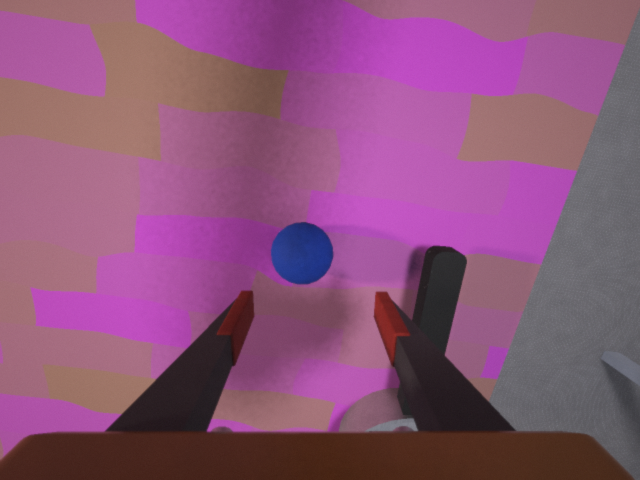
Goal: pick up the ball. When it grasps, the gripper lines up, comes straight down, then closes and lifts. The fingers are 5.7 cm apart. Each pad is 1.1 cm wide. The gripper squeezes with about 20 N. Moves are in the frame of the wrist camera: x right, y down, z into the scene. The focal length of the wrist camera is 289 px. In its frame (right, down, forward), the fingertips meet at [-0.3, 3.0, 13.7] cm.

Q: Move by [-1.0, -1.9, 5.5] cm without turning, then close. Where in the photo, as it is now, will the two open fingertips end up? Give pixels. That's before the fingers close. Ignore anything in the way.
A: [257, 256] and [343, 257]

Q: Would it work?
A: Yes.
